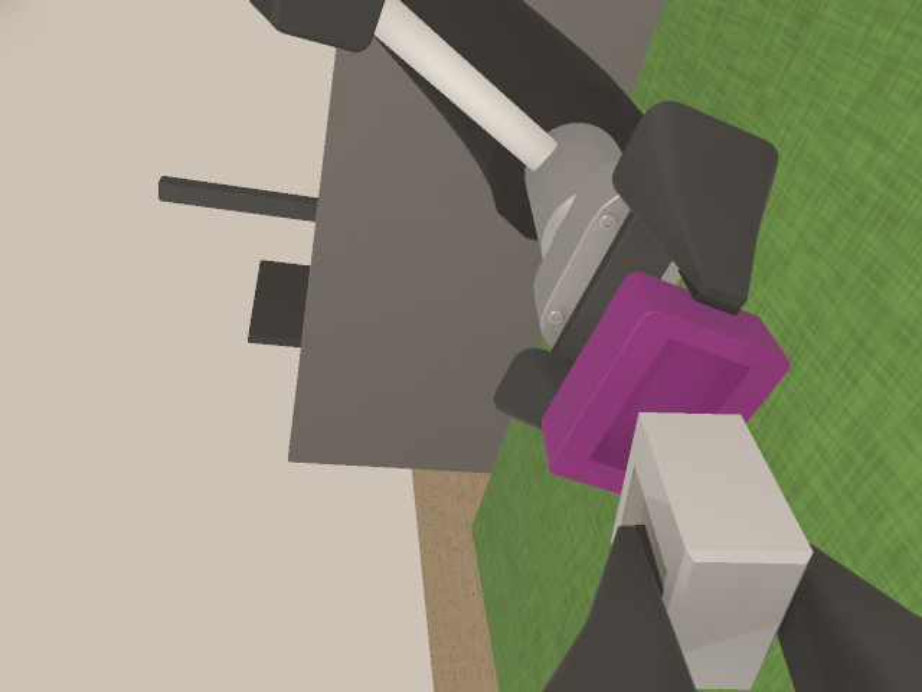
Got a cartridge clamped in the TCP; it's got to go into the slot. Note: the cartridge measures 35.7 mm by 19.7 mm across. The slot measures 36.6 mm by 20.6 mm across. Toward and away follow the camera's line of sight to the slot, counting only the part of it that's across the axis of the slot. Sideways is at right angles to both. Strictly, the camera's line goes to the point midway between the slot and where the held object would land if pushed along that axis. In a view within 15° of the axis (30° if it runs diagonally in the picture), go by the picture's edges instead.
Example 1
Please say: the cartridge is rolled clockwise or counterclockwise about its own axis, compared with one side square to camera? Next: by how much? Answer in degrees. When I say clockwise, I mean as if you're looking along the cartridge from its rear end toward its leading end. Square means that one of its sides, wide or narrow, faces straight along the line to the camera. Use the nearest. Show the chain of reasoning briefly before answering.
Across its leading end, its midline runs from (628, 476) to (711, 478)
Square to the camera, that would run from (629, 489) to (711, 465)
So it's rolled about 25° clockwise
Answer: clockwise, 25°

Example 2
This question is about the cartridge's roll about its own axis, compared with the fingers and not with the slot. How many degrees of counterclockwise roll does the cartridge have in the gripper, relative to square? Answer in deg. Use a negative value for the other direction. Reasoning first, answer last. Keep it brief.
Across its leading end, its midline runs from (628, 476) to (711, 478)
Square in the fingers, that would run from (628, 477) to (711, 477)
So it's rolled about 2° clockwise
Answer: -2

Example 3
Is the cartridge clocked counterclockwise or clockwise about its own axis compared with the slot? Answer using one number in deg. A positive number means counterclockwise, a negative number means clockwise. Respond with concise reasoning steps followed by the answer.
Across its leading end, its midline runs from (628, 476) to (711, 478)
Matched to the slot, that would run from (633, 466) to (705, 488)
So it's rolled about 20° counterclockwise
Answer: 20

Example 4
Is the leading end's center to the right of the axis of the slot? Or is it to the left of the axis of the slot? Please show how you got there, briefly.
Leading end at (670, 477), slot at (666, 415)
Gap along the axis ≈ 17.8 mm
Pushed straight in, it lands at (650, 422)
Its miss has a component of 17.0 px left
Scale that way ≈ 4.52 px/mm
Offset = 17.0 / 4.52 = 3.8 mm
Answer: left

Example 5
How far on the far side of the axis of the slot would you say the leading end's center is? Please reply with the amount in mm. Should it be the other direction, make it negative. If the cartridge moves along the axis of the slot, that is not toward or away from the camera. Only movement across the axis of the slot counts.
0.5

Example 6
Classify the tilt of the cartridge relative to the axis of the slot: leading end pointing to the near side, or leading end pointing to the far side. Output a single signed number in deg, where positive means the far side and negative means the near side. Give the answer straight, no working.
0
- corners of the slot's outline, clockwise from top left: (668, 338), (751, 367), (664, 482), (588, 459)
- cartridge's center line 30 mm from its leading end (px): (713, 599)
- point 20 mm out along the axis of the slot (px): (690, 478)
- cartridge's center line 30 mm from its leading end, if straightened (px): (713, 600)
